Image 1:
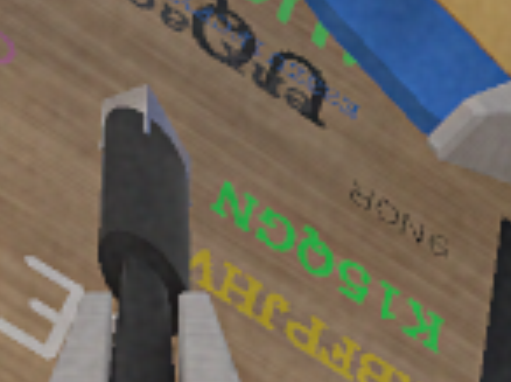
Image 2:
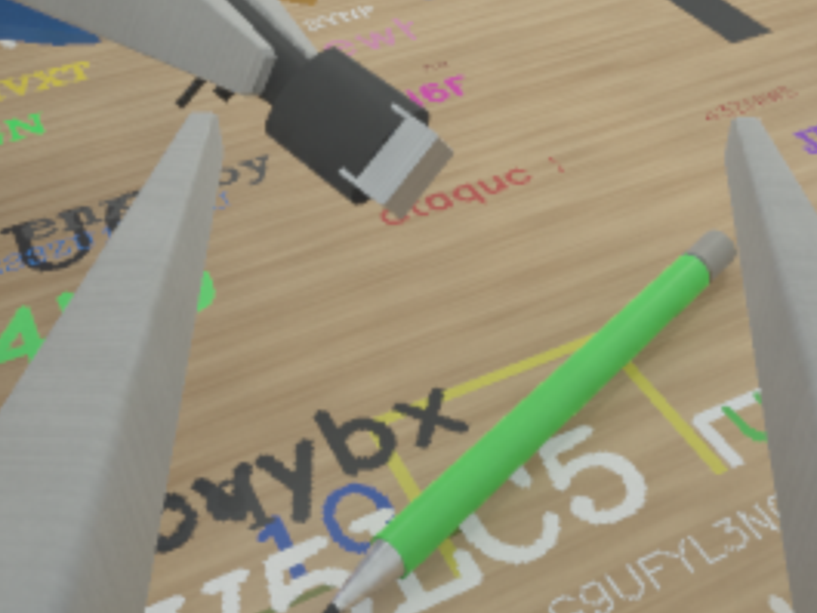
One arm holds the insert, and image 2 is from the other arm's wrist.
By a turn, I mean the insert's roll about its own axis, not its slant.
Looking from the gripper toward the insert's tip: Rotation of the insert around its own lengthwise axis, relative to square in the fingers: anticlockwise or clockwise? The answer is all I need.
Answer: anticlockwise

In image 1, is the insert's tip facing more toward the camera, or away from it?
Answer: away
